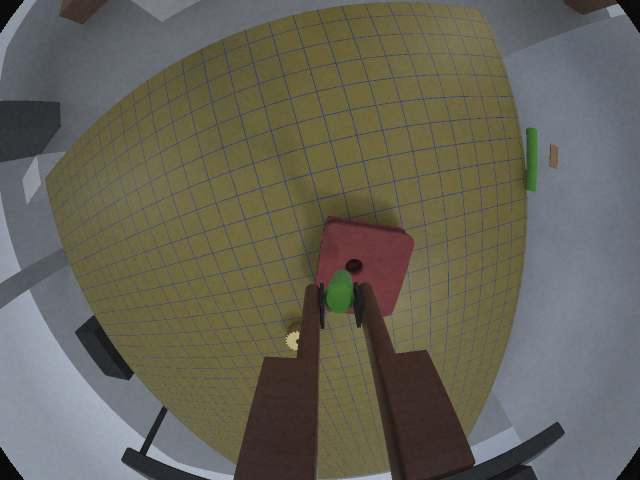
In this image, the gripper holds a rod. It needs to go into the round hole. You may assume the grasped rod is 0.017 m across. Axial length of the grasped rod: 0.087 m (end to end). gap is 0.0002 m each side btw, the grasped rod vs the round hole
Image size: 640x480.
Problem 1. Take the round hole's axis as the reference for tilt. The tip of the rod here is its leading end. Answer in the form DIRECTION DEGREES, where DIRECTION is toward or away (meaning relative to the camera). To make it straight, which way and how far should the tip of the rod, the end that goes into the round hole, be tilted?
toward 21.4
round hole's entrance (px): (354, 267)
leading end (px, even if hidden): (341, 278)
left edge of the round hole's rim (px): (345, 269)
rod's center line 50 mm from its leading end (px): (340, 287)
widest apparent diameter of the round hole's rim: 18 px
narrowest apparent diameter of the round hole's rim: 16 px
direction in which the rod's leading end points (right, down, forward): [0.11, 0.04, 0.99]
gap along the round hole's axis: 2.26 cm
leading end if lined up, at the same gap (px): (357, 278)
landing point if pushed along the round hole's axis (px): (340, 268)
